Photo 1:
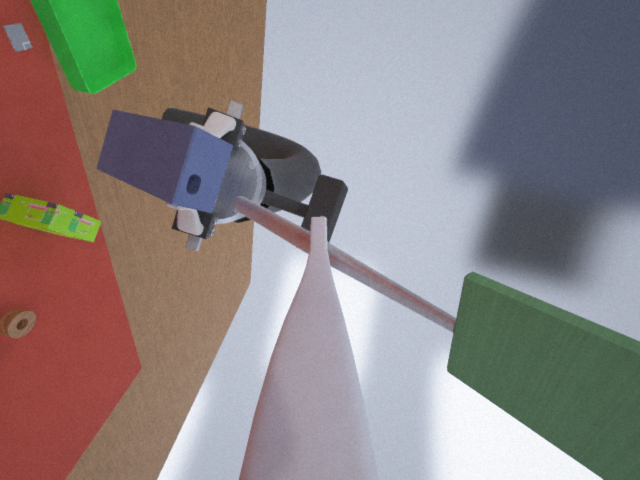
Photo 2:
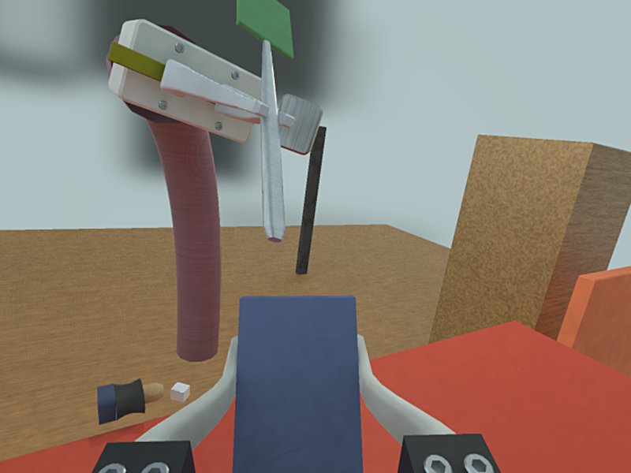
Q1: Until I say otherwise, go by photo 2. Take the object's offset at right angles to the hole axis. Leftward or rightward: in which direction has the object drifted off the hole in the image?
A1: Leftward
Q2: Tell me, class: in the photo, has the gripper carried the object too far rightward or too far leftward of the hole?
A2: It has carried it too far leftward.
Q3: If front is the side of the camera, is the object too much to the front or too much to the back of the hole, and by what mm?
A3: Too much to the front, 10.2 mm.
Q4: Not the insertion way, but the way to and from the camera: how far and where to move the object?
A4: 10.2 mm farther from the camera
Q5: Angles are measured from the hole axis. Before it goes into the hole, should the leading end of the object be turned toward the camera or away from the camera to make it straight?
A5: away
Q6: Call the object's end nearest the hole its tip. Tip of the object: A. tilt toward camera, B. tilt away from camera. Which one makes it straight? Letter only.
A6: B
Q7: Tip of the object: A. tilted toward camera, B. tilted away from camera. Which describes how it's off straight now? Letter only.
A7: A
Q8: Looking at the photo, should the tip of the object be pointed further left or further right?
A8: It should be pointed further left.
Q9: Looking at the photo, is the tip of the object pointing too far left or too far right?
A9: It's pointing too far right.
